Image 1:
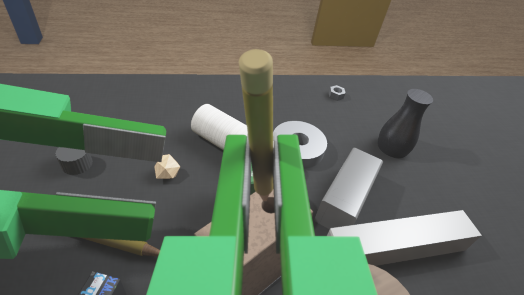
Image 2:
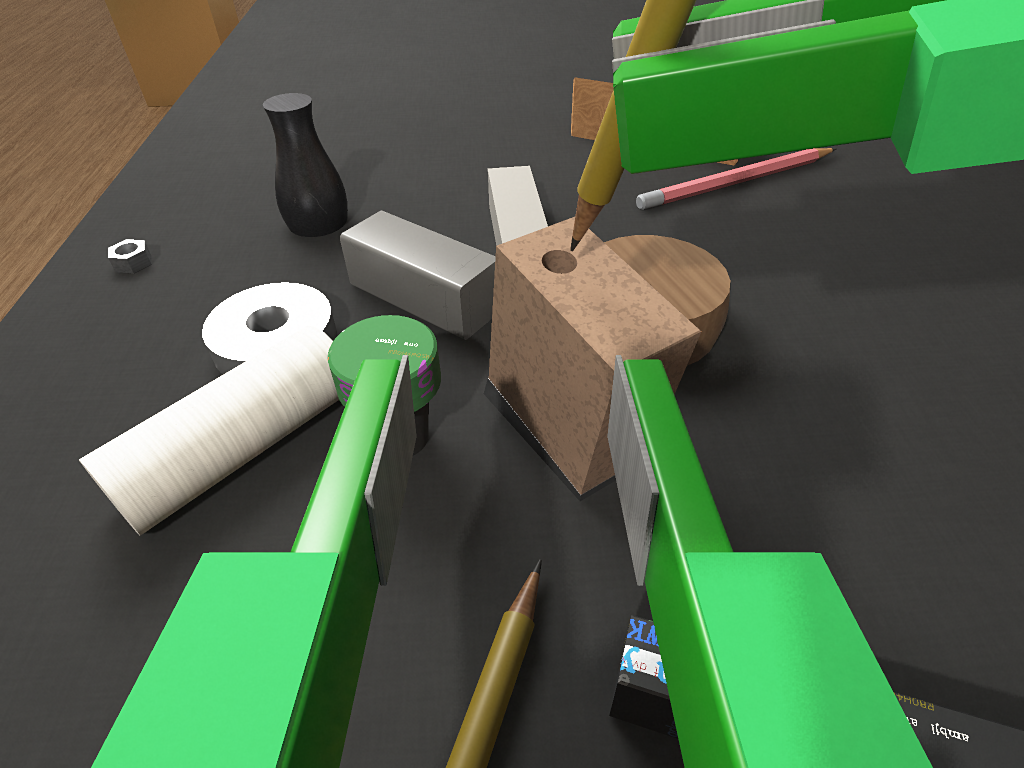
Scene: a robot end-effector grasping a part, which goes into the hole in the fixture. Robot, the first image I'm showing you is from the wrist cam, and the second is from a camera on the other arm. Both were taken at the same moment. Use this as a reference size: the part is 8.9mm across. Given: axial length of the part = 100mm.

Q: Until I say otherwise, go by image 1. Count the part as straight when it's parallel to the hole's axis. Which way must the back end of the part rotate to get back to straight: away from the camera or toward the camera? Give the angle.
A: Away from the camera, 9°
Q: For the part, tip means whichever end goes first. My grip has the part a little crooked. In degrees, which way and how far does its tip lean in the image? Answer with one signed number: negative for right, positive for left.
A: -2°
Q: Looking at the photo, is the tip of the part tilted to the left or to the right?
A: To the right.
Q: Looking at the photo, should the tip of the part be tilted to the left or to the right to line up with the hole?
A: To the left.
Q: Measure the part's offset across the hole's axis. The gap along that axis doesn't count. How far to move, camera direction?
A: 2.8 mm away from the camera.
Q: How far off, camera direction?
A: 2.8 mm too close to the camera.
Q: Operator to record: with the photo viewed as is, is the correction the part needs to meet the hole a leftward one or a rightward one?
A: Rightward
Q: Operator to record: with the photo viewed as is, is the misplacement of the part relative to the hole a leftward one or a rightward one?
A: Leftward
